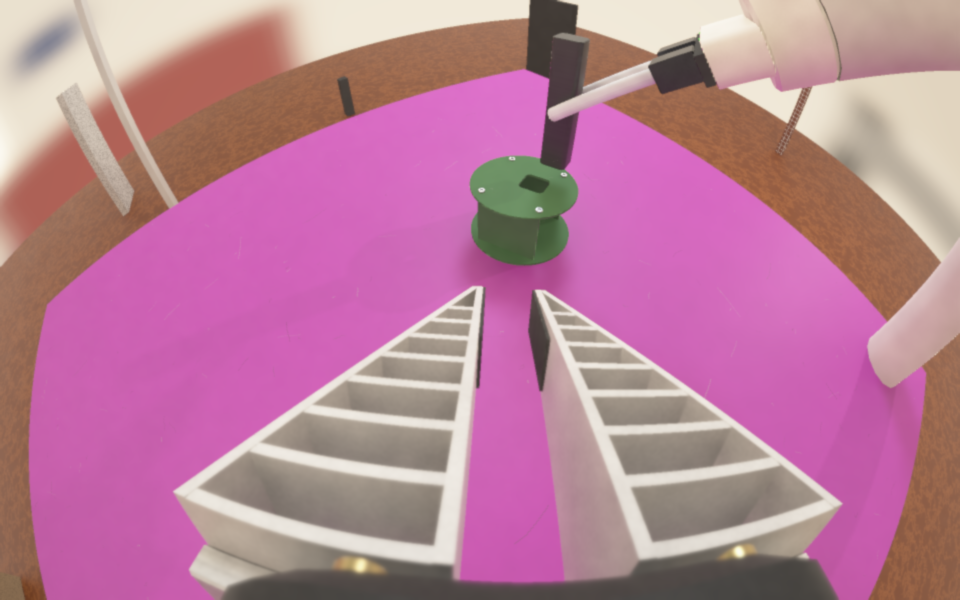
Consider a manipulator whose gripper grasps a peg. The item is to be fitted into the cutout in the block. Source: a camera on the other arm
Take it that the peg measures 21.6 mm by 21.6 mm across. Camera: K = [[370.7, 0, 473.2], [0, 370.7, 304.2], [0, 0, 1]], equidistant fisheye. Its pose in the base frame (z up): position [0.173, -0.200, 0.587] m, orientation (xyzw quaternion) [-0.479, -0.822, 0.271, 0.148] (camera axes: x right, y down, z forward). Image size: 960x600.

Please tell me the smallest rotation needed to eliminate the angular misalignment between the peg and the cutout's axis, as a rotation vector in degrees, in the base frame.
[0, 0, 0]
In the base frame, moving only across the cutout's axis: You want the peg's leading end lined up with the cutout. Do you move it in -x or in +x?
+x
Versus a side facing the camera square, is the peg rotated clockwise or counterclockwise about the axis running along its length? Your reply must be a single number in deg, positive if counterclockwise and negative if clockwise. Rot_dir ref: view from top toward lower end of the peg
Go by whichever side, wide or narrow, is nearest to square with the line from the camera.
-17
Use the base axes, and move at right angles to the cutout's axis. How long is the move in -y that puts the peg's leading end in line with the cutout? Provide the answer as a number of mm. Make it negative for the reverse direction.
11.0
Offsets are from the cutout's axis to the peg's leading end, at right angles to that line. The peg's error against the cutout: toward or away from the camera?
Away
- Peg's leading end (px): [555, 161]
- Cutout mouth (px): [534, 183]
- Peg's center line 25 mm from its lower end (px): [559, 135]
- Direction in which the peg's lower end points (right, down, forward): [0.01, 0.59, 0.81]
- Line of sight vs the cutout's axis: 55°
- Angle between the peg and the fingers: 51°
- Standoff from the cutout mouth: 18.1 mm
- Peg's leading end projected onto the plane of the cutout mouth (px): [552, 179]
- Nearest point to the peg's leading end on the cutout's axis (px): [536, 165]
